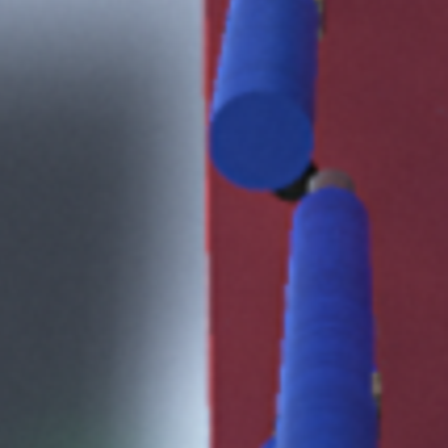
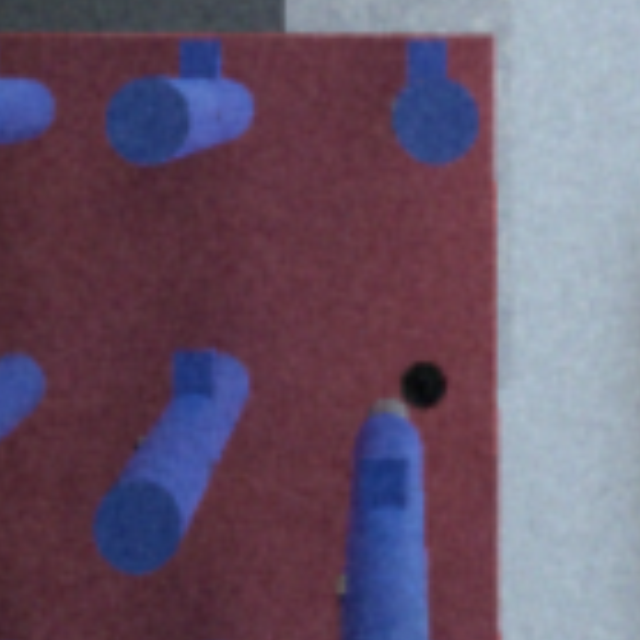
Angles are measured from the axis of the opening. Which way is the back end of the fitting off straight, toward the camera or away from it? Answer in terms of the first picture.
Toward the camera, by 8°.

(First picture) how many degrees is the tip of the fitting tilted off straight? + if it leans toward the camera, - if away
-8°

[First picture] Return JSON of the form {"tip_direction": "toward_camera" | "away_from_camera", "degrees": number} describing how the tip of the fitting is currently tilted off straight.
{"tip_direction": "away_from_camera", "degrees": 8}

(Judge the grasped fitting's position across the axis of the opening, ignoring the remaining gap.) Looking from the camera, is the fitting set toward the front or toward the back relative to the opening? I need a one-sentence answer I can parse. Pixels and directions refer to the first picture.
It is set toward the front.

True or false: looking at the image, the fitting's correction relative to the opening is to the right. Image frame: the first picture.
False
